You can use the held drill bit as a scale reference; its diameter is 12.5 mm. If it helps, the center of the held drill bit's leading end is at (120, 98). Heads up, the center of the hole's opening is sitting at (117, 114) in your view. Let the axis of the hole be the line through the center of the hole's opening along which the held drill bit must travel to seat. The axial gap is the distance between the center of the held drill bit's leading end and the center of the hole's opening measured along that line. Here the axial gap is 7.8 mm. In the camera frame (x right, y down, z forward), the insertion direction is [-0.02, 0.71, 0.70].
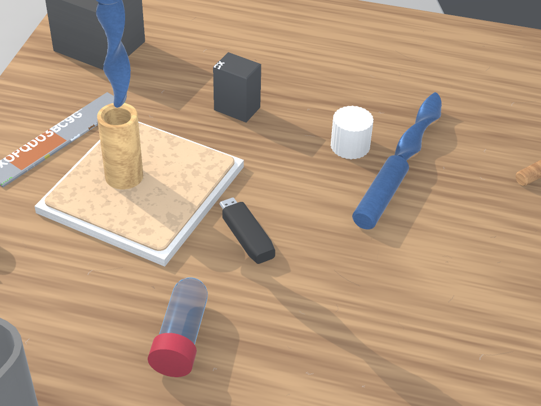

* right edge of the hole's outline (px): (131, 113)
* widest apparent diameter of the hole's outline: 27 px
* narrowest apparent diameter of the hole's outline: 17 px
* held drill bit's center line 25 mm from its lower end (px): (115, 58)
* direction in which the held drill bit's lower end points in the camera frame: [-0.03, 0.67, 0.75]
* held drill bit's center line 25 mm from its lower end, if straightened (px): (115, 55)
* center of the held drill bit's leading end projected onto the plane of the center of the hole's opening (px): (121, 111)

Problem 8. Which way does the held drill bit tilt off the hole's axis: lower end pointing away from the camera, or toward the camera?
away
